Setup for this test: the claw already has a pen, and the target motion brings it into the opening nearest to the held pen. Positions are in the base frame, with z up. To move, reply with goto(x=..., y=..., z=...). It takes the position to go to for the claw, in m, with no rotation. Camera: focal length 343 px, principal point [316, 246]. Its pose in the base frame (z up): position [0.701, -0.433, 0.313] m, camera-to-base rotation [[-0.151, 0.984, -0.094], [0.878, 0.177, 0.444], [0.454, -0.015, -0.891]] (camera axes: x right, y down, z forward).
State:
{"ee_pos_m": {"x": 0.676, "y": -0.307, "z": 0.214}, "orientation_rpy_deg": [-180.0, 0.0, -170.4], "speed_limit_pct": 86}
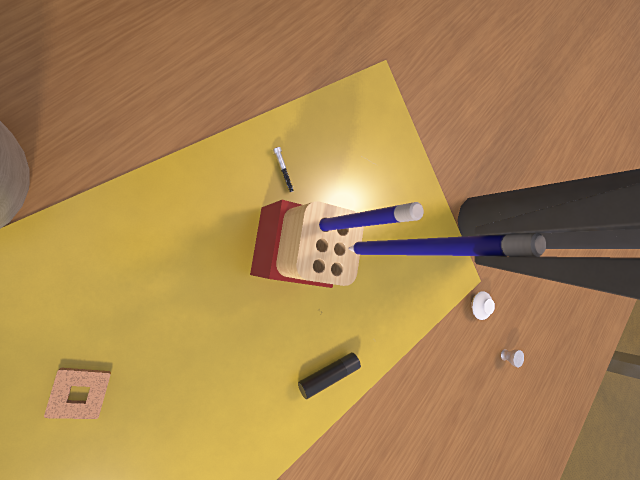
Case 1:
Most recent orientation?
[-180.0, 0.0, -170.4]
